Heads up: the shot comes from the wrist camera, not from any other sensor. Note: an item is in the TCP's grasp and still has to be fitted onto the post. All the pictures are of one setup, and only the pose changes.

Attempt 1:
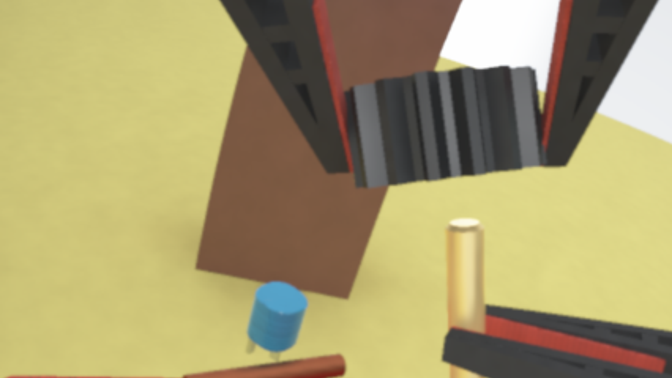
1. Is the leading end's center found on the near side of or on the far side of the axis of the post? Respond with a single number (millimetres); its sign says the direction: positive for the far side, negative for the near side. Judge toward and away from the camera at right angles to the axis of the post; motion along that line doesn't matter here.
-0.5
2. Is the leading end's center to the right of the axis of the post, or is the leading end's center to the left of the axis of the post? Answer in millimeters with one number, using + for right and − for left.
-2.3
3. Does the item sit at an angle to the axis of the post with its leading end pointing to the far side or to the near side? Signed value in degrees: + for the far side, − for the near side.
-8

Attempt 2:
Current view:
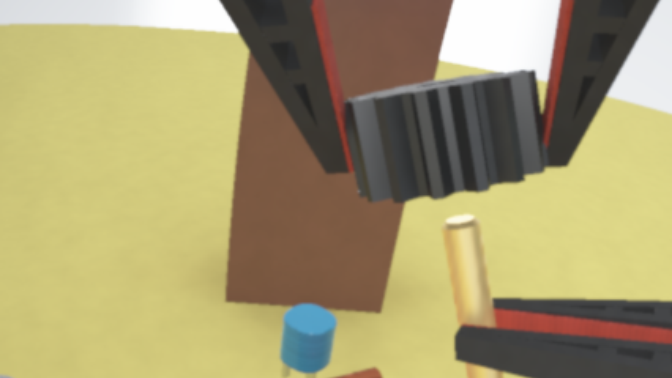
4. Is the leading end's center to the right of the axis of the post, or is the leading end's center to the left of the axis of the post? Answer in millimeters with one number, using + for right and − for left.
0.1
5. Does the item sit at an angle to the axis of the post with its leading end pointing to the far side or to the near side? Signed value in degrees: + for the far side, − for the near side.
0

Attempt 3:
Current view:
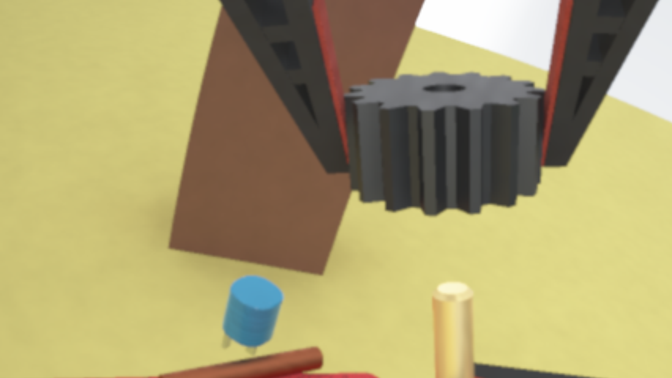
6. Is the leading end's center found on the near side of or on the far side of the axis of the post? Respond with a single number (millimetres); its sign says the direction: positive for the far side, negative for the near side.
12.1
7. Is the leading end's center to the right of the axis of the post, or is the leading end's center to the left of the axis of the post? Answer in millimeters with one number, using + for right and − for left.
-0.8
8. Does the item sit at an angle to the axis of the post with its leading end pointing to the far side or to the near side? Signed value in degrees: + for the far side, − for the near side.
5
